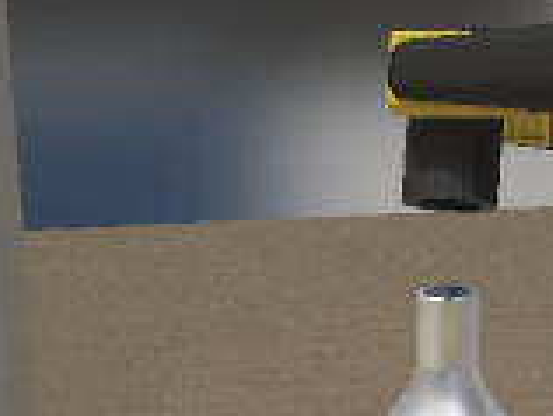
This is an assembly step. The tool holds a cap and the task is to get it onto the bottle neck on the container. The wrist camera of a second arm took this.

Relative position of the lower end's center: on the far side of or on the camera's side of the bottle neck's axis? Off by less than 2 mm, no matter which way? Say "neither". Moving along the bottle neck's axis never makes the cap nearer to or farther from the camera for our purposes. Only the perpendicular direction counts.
neither
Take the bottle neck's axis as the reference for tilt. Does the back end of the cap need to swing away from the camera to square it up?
No
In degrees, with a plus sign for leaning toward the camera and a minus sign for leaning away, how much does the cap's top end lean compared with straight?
-21°
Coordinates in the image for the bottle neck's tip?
[448, 291]
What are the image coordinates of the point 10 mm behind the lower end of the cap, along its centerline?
[453, 144]
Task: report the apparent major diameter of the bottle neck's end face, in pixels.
63 px
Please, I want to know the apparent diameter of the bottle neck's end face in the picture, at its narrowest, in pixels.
17 px
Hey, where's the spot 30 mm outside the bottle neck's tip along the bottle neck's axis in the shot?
[449, 110]
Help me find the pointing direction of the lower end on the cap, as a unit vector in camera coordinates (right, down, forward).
[-0.07, 1.00, -0.07]
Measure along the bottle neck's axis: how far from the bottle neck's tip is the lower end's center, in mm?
15 mm
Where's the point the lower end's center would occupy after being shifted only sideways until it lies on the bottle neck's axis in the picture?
[448, 205]
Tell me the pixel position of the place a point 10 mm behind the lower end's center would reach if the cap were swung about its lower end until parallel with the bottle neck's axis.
[450, 143]
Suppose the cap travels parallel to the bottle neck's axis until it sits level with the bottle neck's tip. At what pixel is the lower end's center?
[449, 291]
